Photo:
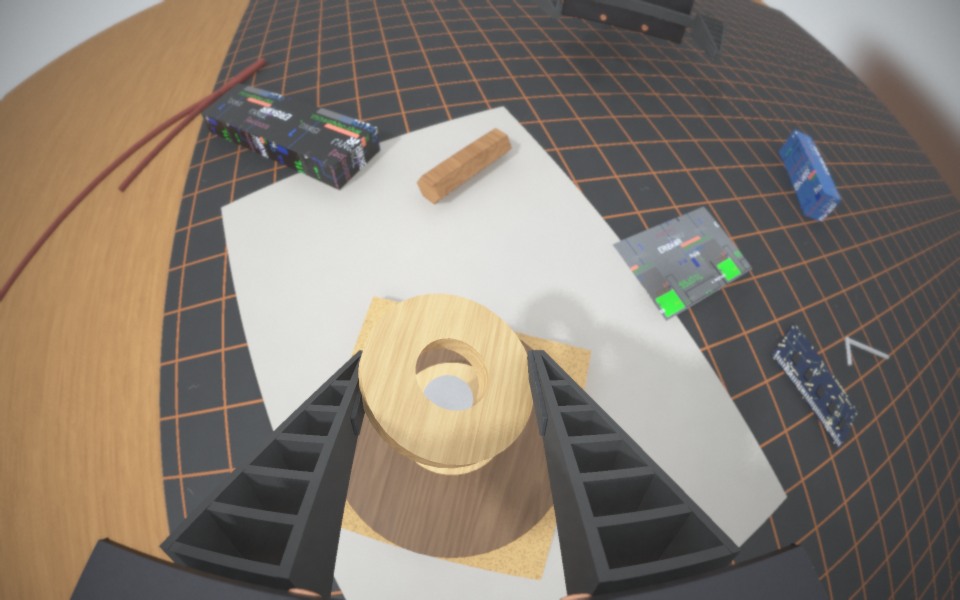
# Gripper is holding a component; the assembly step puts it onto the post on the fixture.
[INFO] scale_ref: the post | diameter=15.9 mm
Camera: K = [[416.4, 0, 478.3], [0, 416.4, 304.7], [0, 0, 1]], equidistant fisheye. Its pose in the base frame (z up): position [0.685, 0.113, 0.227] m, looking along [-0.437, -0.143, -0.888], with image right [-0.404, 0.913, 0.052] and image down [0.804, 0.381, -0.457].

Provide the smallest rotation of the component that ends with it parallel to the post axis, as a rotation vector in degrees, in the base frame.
[15, 15, -1]

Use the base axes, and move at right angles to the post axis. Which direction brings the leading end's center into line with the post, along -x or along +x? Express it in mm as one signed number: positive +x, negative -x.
1.6

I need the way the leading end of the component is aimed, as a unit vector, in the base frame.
[0.18, -0.27, -0.95]

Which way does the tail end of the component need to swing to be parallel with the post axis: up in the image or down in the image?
down

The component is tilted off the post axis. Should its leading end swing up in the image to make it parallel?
yes

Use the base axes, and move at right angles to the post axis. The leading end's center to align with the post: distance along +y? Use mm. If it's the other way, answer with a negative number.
0.8

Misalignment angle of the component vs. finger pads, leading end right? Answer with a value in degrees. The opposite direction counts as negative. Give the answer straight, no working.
-20

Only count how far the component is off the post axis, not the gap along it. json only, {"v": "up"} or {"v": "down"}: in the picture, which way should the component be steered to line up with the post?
{"v": "down"}

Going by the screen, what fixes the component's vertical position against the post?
Bring it lower

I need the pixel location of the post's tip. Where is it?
(447,399)

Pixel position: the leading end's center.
(444,382)

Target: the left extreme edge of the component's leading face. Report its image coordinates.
(358,368)

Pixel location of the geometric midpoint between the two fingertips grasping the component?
(450,359)

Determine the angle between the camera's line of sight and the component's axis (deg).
26

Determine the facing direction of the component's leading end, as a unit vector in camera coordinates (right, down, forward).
[-0.37, 0.47, 0.80]

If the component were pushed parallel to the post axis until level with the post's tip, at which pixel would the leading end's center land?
(447,393)

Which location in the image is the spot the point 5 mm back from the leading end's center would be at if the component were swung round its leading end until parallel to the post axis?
(444,377)

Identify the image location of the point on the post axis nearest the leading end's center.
(444,388)
